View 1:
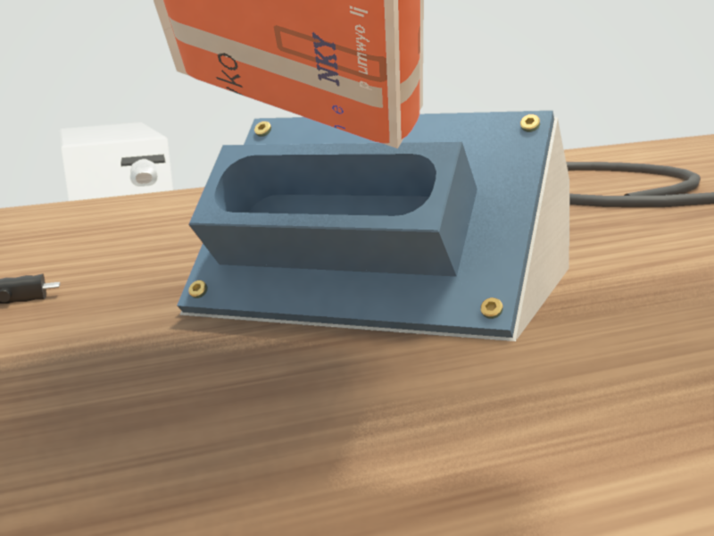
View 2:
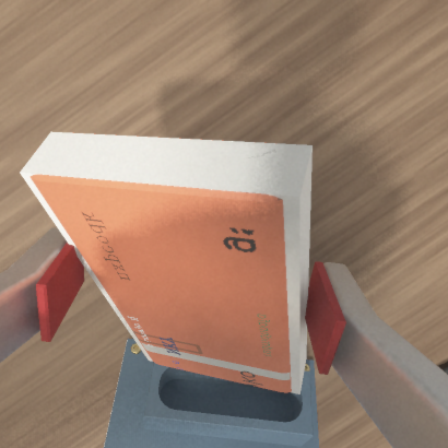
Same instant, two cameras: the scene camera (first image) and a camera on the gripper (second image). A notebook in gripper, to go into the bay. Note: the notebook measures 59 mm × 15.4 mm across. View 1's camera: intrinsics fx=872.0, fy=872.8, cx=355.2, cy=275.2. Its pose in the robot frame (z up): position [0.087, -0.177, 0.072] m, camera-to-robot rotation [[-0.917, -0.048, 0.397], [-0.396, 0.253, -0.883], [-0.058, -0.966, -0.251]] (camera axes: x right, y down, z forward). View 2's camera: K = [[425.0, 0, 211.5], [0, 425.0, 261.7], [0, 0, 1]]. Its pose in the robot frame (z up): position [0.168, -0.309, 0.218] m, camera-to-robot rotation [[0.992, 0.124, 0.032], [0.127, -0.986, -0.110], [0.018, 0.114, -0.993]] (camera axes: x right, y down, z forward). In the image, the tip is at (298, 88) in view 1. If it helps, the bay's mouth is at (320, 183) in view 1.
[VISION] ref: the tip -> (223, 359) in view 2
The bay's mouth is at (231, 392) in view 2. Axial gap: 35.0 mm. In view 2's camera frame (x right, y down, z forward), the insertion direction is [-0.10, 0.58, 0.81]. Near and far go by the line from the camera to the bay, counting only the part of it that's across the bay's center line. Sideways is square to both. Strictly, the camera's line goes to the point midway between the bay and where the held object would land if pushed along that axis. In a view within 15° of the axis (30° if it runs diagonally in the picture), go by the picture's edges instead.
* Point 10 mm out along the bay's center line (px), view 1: (307, 159)
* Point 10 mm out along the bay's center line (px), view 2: (234, 384)
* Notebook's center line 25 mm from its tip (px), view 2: (212, 328)
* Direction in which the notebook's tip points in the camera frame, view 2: [0.16, 0.59, 0.79]
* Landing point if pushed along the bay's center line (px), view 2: (214, 390)
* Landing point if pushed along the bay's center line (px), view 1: (346, 183)
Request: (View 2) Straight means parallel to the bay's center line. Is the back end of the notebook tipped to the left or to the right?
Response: left
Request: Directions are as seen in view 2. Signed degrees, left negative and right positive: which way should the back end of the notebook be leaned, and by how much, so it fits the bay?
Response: +15°
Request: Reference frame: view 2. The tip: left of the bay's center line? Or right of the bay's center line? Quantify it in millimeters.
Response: 7.3 mm left
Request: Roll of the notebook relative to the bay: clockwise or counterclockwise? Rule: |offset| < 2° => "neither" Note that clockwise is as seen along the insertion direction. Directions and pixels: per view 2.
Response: Clockwise
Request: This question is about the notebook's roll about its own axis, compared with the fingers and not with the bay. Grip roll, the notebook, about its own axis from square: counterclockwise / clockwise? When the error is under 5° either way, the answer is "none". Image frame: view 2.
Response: Clockwise
